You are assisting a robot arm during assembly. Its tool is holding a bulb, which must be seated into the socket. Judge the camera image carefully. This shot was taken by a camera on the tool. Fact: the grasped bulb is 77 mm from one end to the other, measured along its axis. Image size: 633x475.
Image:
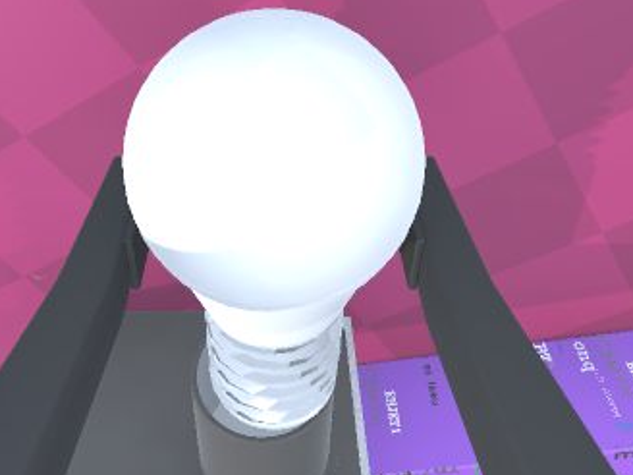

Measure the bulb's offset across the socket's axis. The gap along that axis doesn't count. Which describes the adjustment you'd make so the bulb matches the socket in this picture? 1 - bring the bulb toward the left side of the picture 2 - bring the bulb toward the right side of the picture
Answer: 1

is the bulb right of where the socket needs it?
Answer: yes

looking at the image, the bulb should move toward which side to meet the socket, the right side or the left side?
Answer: the left side
